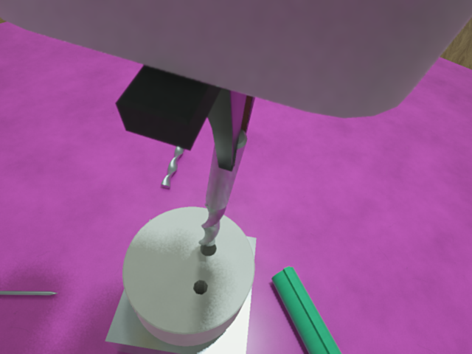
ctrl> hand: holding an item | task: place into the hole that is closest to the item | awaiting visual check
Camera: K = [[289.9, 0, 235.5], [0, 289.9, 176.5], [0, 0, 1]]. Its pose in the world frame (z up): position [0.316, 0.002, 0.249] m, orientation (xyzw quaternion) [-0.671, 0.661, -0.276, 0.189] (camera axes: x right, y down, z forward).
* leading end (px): [206, 242]
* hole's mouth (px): [208, 248]
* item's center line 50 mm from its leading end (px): [213, 213]
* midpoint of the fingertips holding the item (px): [232, 151]
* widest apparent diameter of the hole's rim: 17 px
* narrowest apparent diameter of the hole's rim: 15 px
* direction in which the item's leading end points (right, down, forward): [-0.16, 0.53, 0.83]
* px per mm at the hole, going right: 1.3
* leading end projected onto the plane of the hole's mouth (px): [206, 247]
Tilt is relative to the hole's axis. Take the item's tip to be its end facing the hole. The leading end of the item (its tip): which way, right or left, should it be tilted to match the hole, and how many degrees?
Right, 3°
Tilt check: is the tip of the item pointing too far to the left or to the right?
left
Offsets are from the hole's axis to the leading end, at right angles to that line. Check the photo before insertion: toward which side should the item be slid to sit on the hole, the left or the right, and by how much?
The right, 2 mm
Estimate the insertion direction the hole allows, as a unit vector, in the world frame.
[0.00, 0.00, -1.00]
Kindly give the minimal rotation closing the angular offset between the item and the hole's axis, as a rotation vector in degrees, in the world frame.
[-2, 6, 0]
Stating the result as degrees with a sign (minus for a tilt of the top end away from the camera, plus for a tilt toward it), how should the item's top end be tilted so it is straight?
-6°
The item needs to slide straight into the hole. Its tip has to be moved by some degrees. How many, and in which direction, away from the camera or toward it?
6 degrees, toward the camera.
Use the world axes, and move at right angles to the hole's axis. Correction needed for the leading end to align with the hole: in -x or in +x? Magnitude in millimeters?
-x, 1 mm
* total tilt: 7°
